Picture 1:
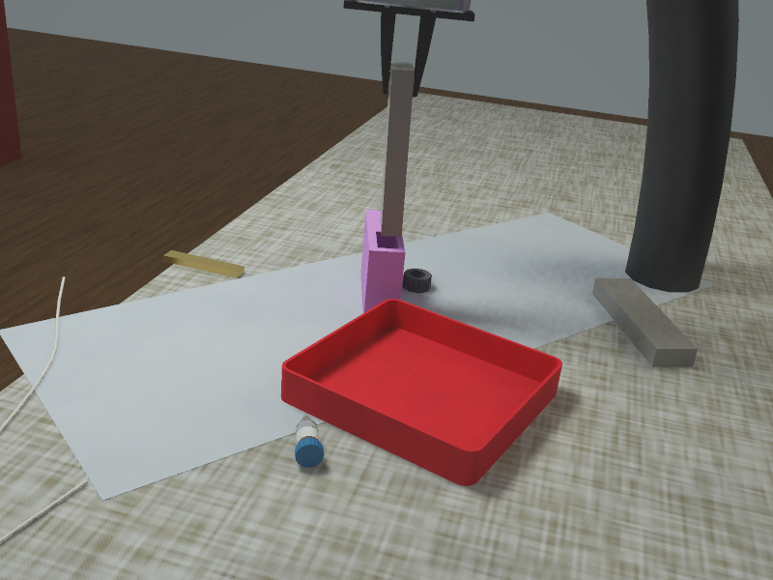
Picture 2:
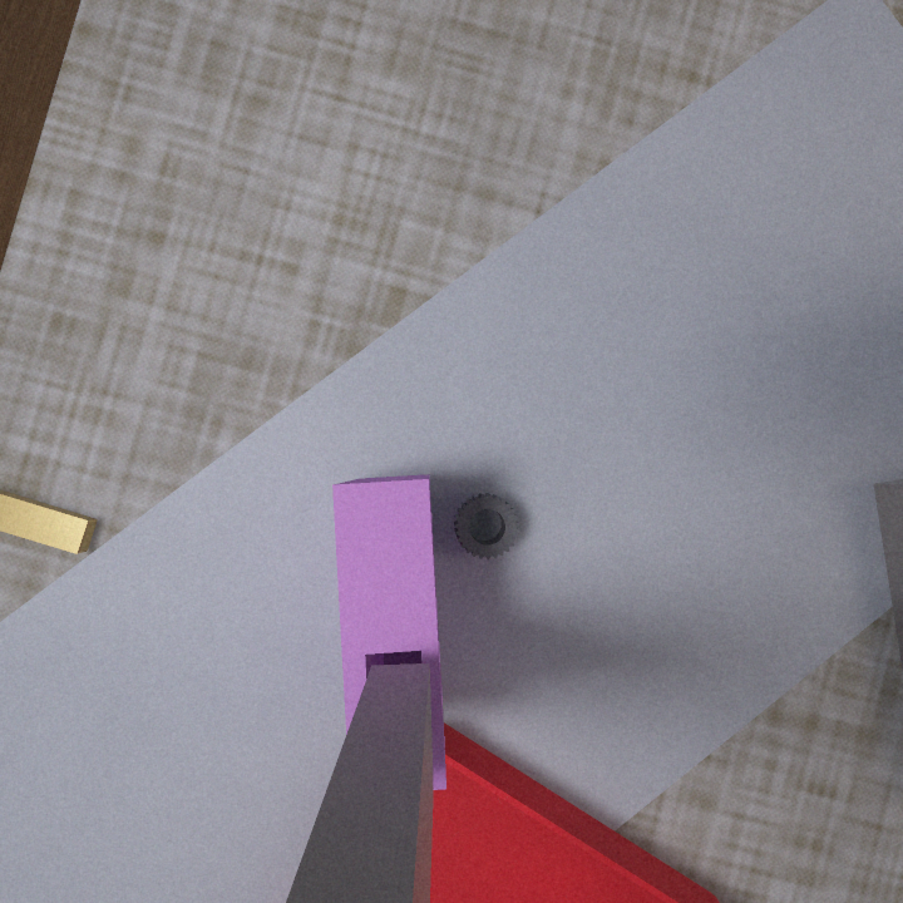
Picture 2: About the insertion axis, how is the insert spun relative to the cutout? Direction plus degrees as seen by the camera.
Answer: CW 1.5°
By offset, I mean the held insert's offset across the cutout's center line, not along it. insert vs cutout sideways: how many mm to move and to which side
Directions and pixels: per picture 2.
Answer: 2.4 mm, left
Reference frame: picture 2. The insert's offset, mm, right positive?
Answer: 2.4 mm
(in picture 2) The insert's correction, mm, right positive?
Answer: -2.4 mm
